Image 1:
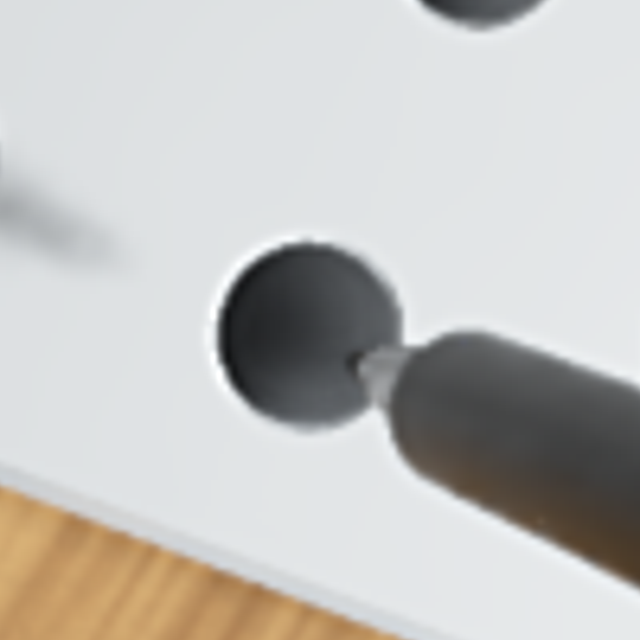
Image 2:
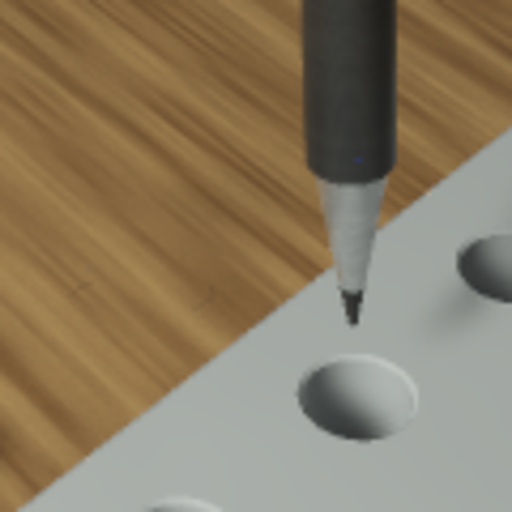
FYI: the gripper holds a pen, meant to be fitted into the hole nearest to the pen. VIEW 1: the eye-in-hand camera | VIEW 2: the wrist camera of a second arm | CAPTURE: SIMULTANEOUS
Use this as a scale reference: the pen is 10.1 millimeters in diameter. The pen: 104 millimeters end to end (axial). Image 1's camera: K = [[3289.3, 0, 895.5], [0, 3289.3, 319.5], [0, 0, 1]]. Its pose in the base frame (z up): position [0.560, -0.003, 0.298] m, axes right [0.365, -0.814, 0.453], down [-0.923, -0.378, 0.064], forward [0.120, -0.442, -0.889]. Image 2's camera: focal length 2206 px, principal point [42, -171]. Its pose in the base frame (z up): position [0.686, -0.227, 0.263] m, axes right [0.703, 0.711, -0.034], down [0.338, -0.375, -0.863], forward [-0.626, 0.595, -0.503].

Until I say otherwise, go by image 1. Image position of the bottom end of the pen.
[353, 361]
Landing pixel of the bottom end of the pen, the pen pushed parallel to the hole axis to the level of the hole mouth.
[305, 349]
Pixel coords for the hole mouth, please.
[308, 334]
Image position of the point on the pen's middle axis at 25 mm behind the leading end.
[474, 413]
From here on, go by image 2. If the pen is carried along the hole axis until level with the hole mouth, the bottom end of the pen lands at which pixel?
[349, 392]
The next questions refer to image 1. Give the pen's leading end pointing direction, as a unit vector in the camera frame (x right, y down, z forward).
[-0.44, -0.12, 0.89]
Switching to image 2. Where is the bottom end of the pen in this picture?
[352, 323]
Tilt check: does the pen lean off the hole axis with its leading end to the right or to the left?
right
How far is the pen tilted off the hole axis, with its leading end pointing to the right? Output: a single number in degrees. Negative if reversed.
3
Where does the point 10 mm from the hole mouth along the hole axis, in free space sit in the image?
[361, 332]
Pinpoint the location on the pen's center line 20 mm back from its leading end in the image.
[350, 184]
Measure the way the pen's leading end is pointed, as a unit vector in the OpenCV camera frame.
[0.08, 0.88, 0.47]
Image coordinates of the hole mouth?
[358, 396]
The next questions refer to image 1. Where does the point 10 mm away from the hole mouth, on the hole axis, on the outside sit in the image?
[351, 344]
